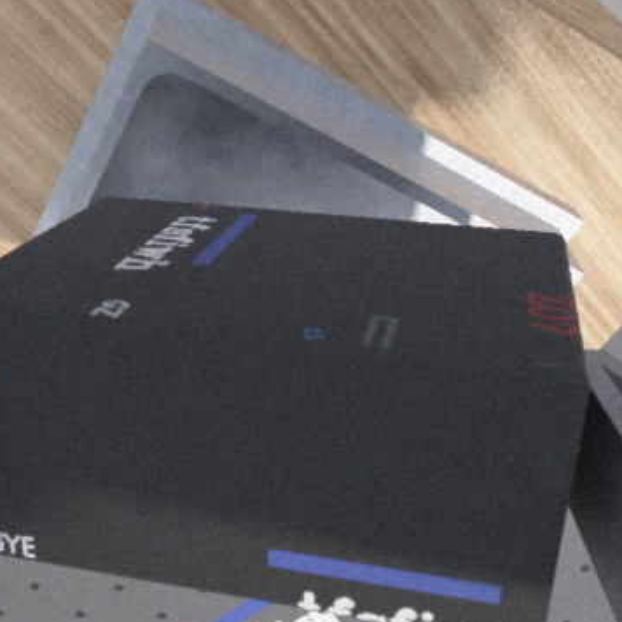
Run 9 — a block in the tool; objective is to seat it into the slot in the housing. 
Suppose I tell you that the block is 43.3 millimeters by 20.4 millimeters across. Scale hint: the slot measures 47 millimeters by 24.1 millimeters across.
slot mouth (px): (312, 273)
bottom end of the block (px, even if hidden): (316, 316)
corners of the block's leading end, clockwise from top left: (107, 200), (558, 238), (527, 432), (116, 380)
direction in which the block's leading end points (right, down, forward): [0.24, -0.40, 0.88]
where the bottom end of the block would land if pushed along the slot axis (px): (312, 270)
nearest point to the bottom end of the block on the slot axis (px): (316, 319)
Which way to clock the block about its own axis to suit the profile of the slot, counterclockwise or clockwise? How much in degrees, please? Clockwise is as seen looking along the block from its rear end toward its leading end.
clockwise, 29.0 deg
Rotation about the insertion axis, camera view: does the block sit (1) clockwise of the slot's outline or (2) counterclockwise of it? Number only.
2
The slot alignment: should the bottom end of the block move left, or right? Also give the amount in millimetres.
0 mm
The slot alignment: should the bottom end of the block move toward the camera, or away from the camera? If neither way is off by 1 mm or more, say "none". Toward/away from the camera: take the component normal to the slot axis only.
none
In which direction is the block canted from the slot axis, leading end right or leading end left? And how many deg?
right, 12.8 deg
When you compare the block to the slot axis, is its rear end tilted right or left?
left
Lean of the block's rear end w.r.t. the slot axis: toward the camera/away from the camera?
toward
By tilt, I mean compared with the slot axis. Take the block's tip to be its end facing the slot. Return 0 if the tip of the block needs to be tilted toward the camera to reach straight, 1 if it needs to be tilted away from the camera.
0
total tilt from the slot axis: 18.4 deg
